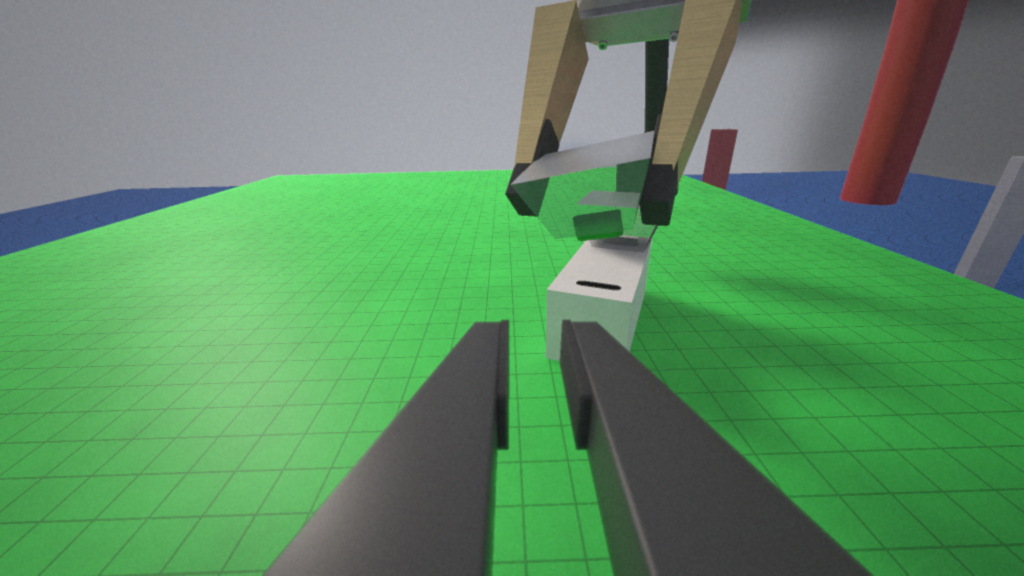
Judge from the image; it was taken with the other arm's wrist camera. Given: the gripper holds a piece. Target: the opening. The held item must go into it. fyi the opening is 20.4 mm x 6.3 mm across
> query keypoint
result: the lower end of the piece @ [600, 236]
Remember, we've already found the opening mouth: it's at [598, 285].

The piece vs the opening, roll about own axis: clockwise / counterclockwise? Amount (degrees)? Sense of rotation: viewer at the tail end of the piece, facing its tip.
counterclockwise, 3°
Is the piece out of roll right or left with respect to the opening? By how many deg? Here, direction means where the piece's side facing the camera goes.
right, 3°
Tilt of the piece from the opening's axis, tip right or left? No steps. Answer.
right
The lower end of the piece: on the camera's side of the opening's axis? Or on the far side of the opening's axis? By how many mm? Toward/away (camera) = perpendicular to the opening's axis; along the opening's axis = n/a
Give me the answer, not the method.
camera's side, 9.2 mm
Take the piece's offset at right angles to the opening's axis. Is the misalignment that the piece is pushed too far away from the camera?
No
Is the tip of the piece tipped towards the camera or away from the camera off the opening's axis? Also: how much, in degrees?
away, 7°
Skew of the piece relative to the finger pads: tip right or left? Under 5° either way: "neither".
right
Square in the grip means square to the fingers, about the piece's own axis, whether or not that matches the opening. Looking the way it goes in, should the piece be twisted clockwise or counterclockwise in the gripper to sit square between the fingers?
It should be twisted clockwise in the gripper.
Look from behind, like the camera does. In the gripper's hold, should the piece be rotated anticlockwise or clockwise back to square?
It should be rotated clockwise by 8 degrees.
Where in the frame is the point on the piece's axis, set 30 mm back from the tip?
[586, 162]
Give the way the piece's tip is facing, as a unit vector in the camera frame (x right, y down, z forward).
[0.27, 0.85, 0.45]
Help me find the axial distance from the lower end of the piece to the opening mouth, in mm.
25.2 mm
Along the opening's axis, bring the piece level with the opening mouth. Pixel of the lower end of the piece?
[595, 293]
